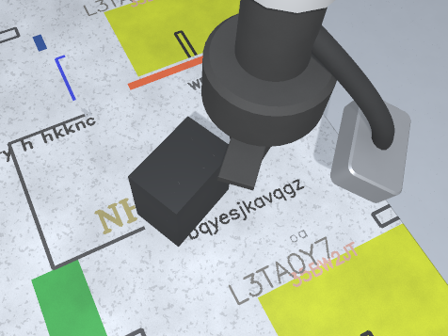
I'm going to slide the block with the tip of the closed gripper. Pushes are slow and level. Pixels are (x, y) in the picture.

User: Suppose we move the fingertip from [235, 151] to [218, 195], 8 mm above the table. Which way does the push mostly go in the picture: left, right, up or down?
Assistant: down

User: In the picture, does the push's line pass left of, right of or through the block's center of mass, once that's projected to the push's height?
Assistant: Right of it

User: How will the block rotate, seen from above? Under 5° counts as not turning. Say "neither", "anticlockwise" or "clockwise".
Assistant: clockwise
